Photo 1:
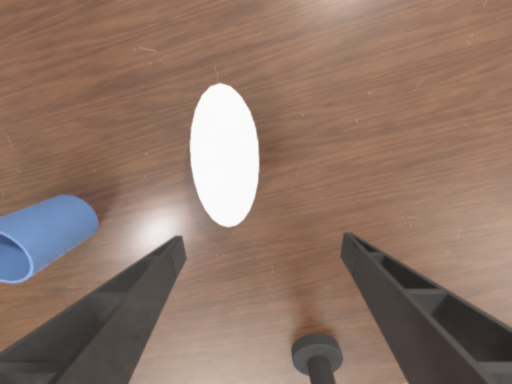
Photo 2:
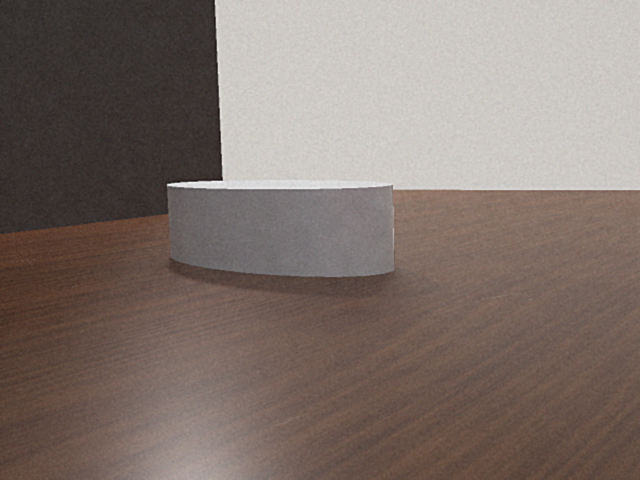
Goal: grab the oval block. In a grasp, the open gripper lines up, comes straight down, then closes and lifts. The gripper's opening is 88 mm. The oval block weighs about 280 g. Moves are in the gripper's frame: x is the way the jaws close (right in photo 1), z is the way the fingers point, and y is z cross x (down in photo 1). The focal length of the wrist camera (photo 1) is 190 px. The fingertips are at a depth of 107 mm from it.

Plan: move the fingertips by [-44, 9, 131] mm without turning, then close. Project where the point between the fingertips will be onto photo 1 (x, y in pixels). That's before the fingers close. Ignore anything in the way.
[225, 188]

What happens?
It's held firmly, and lifts cleanly.

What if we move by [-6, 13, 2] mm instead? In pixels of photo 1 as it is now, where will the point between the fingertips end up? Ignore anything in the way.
[253, 262]

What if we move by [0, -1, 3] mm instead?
[262, 241]

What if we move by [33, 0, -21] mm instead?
[336, 273]

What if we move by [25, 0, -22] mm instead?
[318, 275]
